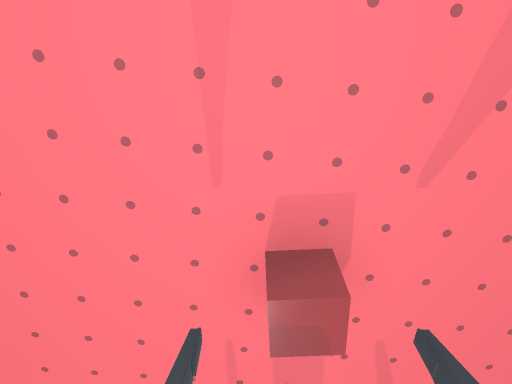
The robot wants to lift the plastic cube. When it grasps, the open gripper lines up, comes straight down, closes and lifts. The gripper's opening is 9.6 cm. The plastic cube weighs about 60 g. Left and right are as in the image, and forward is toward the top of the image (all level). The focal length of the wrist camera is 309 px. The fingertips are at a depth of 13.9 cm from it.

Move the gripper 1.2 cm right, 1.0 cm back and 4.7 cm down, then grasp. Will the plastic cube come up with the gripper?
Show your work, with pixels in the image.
Open fingertips: [235, 280] and [395, 281]
Their height above the table: 0.9 cm
Way in: clear.
The fingers overlap it by 3.2 cm from their tips.
Width at the pads: 4.0 cm
Once gripped, the pads press on it head-on.
Weight: about 60 g
Center of mass: [302, 300], 0.4 cm horizontally from the middle of where it's gripped
The pads can hold that.
Answer: Yes.

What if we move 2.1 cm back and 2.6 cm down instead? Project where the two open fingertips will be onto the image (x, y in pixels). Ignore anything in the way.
[212, 322] and [385, 323]

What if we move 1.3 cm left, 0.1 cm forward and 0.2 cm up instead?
[170, 336] and [387, 337]

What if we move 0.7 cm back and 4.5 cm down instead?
[214, 279] and [376, 280]
